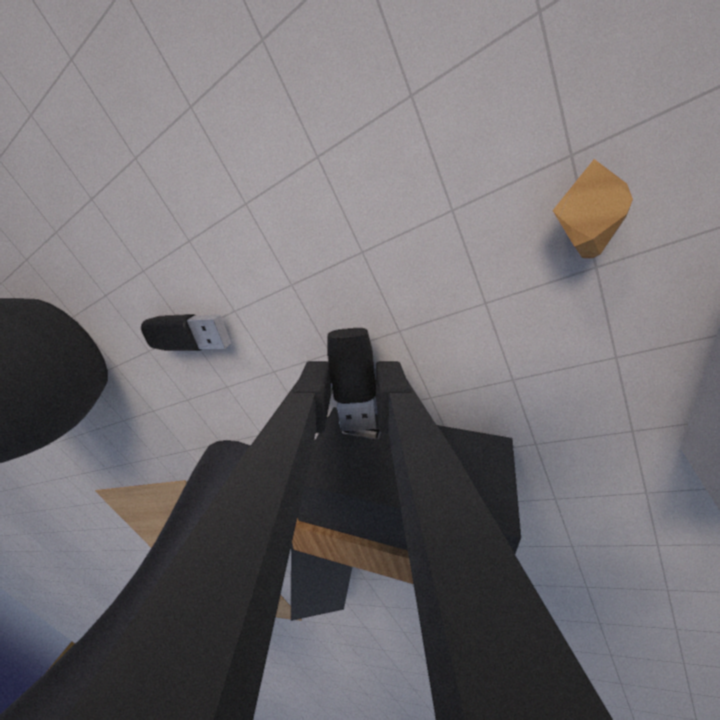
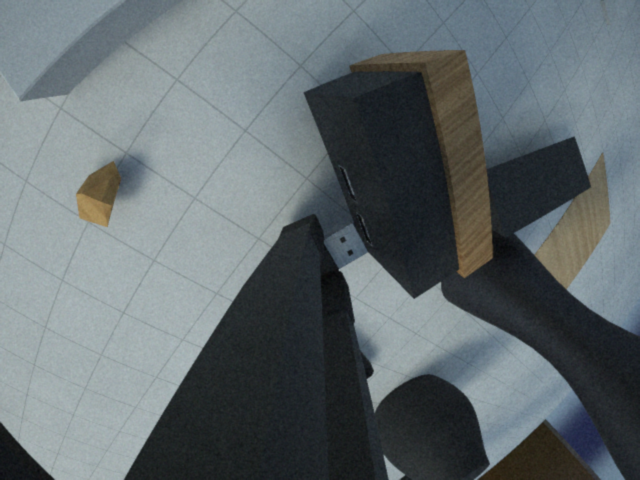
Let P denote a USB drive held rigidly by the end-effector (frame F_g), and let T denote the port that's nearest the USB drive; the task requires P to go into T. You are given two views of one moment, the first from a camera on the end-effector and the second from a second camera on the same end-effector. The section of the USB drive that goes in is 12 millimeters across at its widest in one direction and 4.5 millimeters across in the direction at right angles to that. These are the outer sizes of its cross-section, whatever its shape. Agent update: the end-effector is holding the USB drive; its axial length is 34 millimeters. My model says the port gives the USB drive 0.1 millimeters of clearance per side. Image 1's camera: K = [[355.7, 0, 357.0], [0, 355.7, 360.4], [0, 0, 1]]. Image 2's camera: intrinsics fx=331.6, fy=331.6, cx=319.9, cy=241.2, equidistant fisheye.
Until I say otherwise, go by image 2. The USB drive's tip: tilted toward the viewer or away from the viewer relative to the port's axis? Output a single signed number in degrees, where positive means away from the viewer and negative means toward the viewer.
-8

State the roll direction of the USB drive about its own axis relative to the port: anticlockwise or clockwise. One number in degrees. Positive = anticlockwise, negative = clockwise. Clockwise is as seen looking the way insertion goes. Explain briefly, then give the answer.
Across its tip, its midline runs from (351, 221) to (367, 250)
Matched to the port, that would run from (353, 223) to (365, 248)
So it's rolled about 17° anticlockwise
Answer: 17

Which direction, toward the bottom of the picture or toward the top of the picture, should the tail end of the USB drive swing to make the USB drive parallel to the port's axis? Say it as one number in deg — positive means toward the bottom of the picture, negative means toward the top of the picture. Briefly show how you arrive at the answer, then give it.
Tip at (359, 236)
10 mm back along its center line: (334, 250)
If it were straight, that would be at (334, 250)
The difference has a component of 0.7 px toward the bottom of the picture
At about 2.92 px/mm, that's 0.7 / 2.92 = 0.2 mm
Its tail end leans asin(0.2 / 10) = 1° that way, so its tip points toward the top of the picture
Answer: -1
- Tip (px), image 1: (358, 426)
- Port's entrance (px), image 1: (361, 431)
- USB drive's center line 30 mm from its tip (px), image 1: (349, 345)
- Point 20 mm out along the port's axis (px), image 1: (360, 384)
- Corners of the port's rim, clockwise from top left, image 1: (347, 423), (380, 429), (377, 438), (342, 432)
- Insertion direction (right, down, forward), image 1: [0.03, 0.85, 0.52]
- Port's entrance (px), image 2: (364, 229)
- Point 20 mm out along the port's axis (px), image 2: (314, 256)
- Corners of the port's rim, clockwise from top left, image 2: (356, 212), (362, 217), (372, 245), (366, 239)
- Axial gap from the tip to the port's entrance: 2.8 mm
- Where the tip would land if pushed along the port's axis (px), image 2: (366, 232)
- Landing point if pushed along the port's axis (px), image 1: (358, 432)
